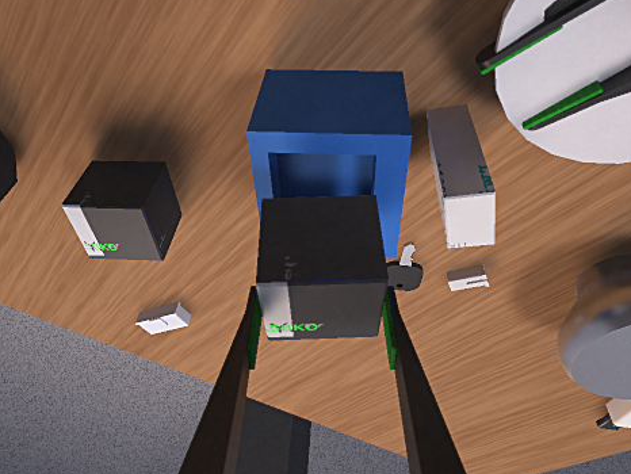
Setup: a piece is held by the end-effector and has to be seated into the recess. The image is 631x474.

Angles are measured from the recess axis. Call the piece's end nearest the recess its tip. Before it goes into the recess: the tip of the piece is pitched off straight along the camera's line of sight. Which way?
Toward the lens

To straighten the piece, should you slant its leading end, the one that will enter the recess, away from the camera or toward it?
away

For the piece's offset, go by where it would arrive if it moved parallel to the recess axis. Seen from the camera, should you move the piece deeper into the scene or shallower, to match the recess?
Shallower

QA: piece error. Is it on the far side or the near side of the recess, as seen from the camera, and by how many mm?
Far side, 3.7 mm

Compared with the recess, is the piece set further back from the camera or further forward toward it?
Further back

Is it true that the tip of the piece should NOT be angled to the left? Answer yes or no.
yes
